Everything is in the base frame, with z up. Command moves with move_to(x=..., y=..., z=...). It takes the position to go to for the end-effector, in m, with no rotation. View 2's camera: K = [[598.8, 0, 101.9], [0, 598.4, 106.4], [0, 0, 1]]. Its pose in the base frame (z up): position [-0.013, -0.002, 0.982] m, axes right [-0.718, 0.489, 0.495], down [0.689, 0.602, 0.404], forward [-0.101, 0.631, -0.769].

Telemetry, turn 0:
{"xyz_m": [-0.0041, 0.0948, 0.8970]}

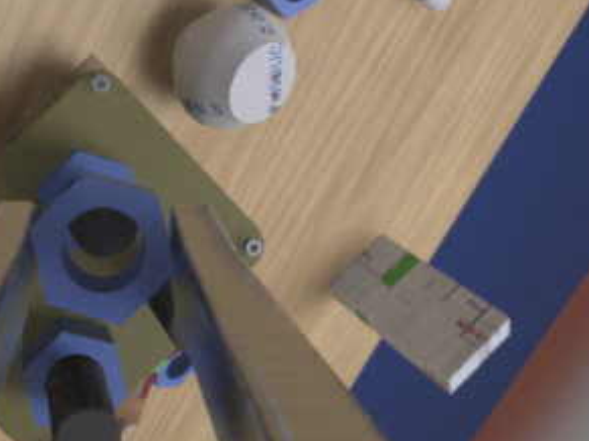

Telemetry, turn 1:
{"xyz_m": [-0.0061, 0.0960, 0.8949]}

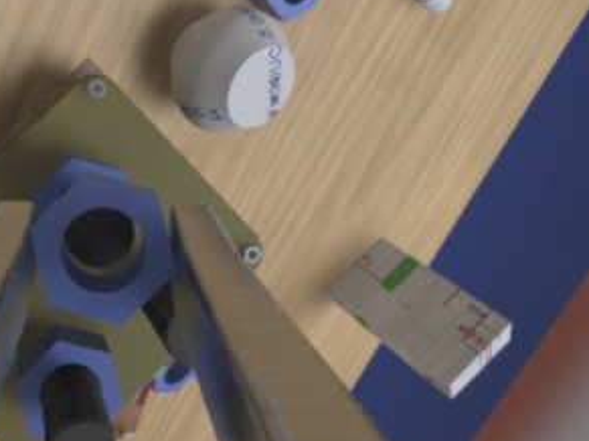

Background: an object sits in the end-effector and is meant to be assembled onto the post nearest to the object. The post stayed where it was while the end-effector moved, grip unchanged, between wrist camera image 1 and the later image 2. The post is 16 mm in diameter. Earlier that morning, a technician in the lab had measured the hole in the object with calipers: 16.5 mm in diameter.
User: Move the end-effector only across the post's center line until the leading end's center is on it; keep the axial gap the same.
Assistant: move_to(x=-0.0061, y=0.0958, z=0.8948)

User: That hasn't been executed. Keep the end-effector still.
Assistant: move_to(x=-0.0061, y=0.0960, z=0.8949)

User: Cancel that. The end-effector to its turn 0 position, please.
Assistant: move_to(x=-0.0041, y=0.0948, z=0.8970)
